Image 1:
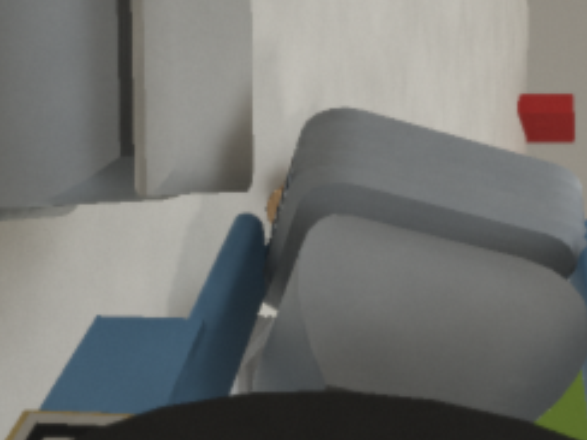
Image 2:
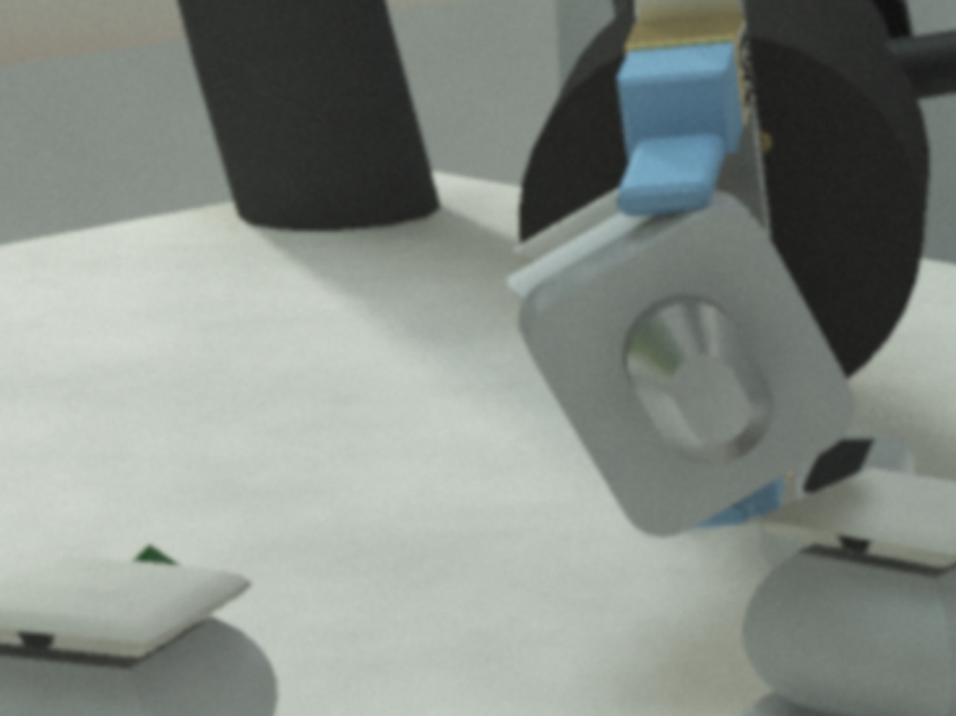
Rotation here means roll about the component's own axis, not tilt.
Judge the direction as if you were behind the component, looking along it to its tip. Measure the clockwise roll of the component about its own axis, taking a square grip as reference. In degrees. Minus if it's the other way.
+20.9

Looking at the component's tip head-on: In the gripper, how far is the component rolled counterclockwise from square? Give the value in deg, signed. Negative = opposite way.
+20.9
